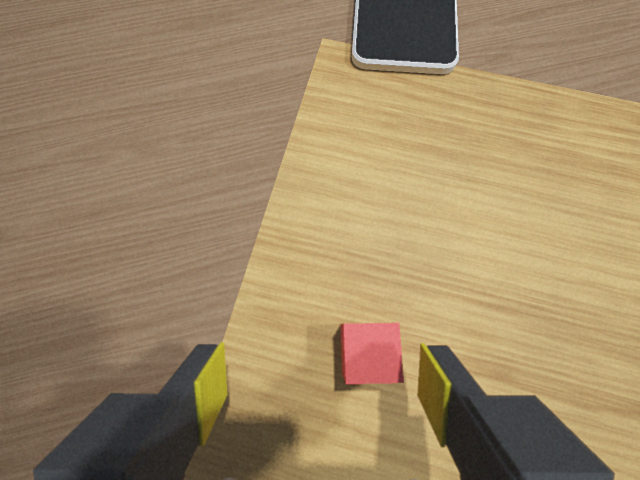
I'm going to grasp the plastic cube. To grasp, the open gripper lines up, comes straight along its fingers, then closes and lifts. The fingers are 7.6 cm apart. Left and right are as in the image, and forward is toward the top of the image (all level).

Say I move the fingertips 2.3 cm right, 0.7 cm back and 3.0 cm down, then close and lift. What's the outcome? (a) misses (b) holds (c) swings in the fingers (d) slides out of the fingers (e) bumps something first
b

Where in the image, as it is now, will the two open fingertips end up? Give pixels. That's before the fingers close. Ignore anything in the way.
(291, 376) and (449, 376)

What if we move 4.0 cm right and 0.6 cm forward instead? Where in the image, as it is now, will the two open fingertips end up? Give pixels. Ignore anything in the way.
(327, 351) and (517, 352)

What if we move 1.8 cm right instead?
(272, 368) and (464, 369)

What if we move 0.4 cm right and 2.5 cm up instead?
(215, 379) and (455, 380)
